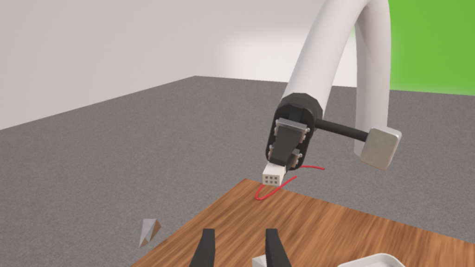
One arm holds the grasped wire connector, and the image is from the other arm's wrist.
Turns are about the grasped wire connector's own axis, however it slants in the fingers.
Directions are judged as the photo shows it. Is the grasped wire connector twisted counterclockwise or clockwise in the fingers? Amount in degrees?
14.5° counterclockwise
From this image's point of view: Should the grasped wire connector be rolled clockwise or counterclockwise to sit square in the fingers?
Clockwise
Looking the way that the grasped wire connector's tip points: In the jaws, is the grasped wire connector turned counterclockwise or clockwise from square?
Clockwise
